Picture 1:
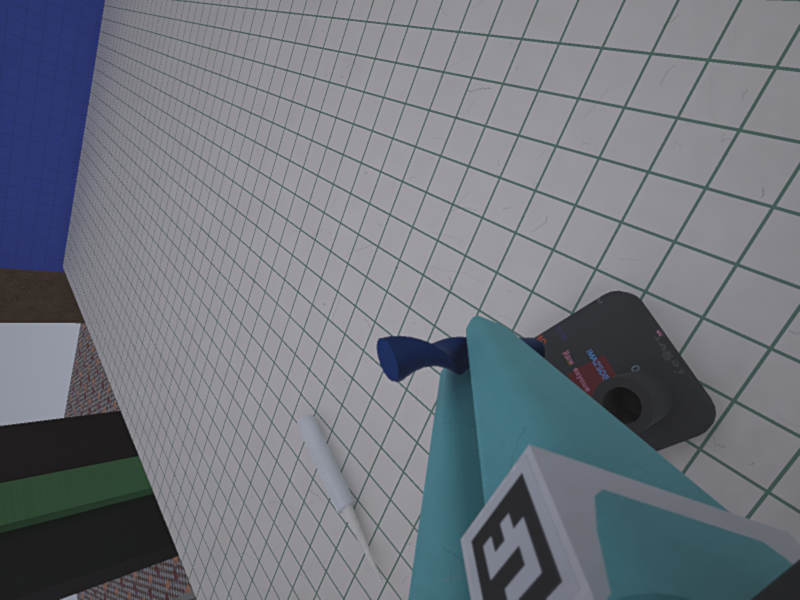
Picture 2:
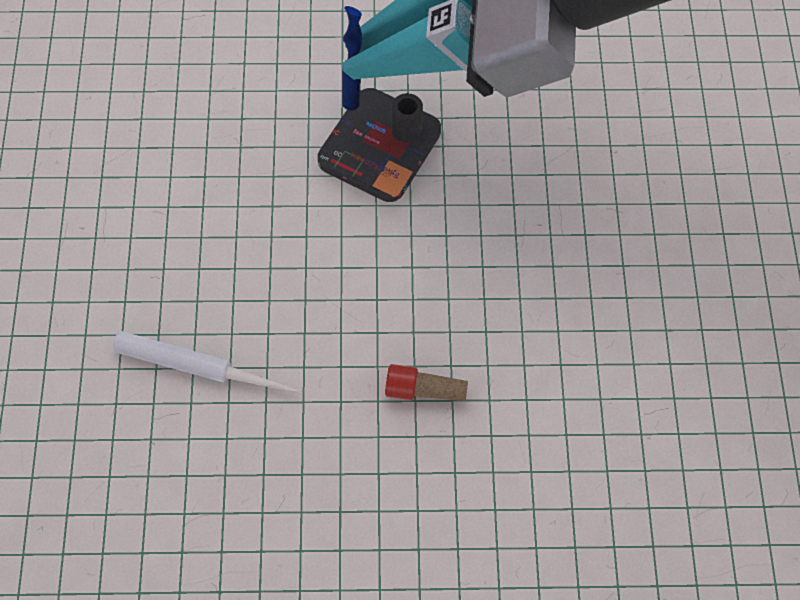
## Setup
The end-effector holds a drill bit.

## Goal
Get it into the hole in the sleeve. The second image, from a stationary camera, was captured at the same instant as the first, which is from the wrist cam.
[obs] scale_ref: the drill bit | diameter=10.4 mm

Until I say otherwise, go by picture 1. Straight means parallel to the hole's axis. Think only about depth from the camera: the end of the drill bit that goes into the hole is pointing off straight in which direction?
Away from the camera
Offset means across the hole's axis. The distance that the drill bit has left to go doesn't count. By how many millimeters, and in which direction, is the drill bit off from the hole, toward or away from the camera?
22.5 mm away from the camera
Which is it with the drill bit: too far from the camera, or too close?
Too far from the camera, 22.5 mm.
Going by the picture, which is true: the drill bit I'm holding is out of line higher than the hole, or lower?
higher
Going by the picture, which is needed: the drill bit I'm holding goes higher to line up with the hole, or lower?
lower
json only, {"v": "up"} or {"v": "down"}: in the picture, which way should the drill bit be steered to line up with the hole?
{"v": "down"}
